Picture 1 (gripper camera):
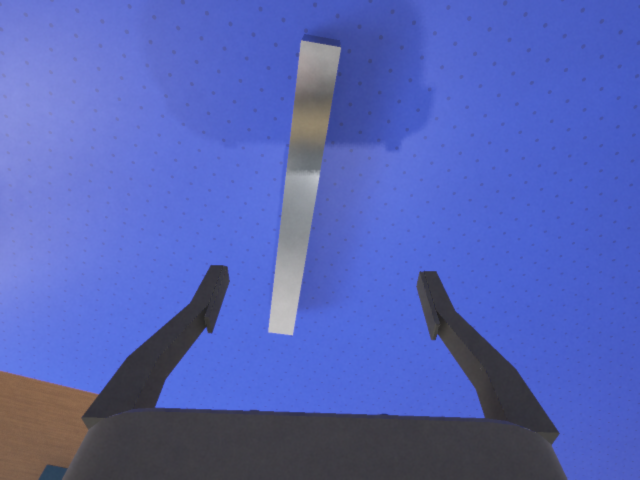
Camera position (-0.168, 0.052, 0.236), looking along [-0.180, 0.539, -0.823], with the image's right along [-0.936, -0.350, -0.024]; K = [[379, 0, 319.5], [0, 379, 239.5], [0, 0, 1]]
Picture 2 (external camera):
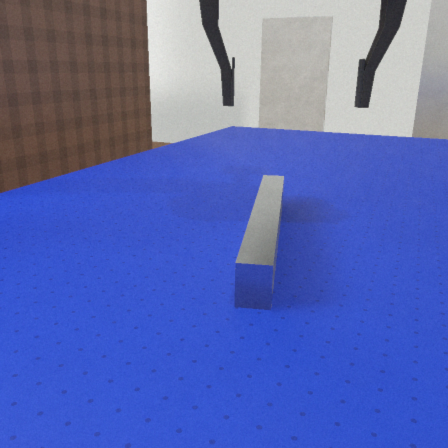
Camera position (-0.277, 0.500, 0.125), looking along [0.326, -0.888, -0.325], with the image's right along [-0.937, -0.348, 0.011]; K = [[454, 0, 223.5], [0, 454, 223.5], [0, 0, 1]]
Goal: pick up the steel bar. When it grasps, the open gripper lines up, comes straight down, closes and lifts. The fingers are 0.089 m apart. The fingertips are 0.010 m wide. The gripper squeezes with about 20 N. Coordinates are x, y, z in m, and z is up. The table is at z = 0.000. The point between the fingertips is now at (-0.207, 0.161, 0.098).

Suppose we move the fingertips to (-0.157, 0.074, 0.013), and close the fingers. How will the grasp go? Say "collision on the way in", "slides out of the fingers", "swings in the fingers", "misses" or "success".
misses

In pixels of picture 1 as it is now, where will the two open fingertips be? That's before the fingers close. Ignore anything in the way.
(207, 16) and (381, 20)

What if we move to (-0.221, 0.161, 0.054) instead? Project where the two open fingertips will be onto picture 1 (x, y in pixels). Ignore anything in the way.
(269, 231) and (424, 235)

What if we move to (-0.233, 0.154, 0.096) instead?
(286, 274) and (471, 279)
